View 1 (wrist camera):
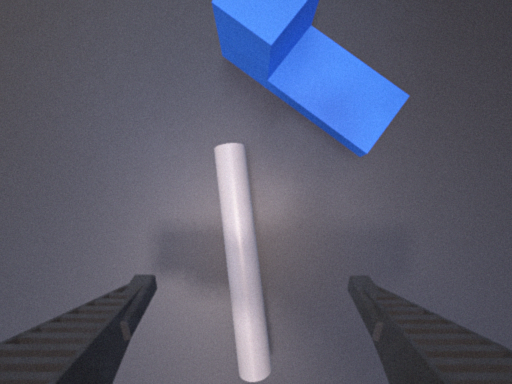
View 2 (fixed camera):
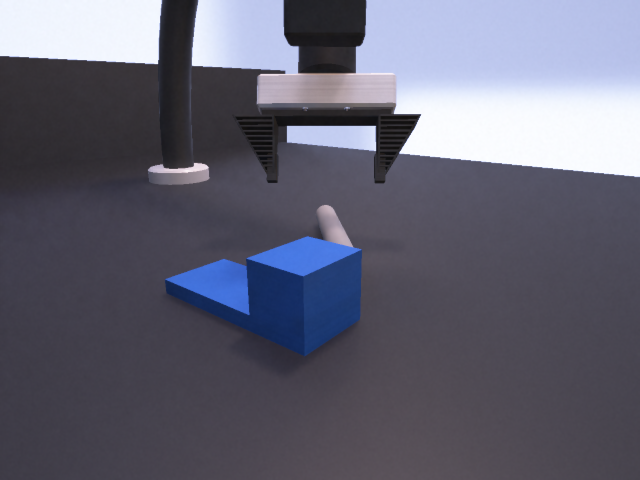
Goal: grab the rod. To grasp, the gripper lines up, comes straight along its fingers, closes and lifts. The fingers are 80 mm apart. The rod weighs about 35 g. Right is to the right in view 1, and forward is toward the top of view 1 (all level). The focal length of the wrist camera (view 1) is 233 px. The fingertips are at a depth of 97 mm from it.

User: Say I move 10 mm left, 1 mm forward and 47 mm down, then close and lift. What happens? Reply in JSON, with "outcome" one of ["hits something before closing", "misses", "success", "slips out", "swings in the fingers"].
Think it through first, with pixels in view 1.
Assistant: Open fingertips: [172, 256] and [301, 257]
Their height above the table: 6 mm
Way in: clear.
The fingers overlap it by 16 mm from their tips.
Width at the pads: 19 mm
Once gripped, the pads press on it about 5° from head-on.
Weight: about 35 g
Center of mass: [242, 254]
The pads can hold that.
Answer: {"outcome": "success"}

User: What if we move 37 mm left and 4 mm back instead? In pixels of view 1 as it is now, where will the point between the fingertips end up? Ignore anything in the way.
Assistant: [162, 291]

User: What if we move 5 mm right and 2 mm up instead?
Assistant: [264, 283]

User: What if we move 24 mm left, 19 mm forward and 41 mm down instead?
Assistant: [212, 228]
